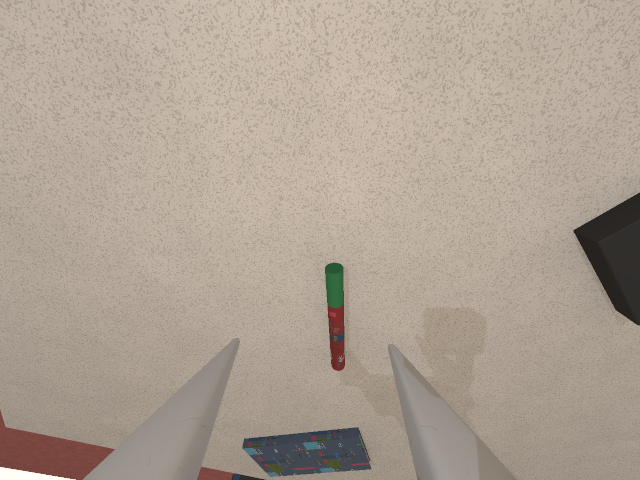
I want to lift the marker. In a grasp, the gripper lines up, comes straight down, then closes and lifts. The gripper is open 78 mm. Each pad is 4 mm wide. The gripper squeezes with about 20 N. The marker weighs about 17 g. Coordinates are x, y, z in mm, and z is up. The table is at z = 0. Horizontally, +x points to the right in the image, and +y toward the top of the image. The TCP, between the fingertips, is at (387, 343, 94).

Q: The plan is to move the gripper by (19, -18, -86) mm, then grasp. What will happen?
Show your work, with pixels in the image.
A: Open fingertips: (294, 269) and (382, 273)
Their height above the table: 9 mm
Way in: clear.
The fingers overlap it by 8 mm from their tips.
Width at the pads: 15 mm
Once gripped, the pads press on it about 5° from head-on.
Weight: about 17 g
Center of mass: (336, 322), 67 mm horizontally from the middle of where it's gripped
The pads can hold that.
Answer: It's held firmly, and lifts cleanly.
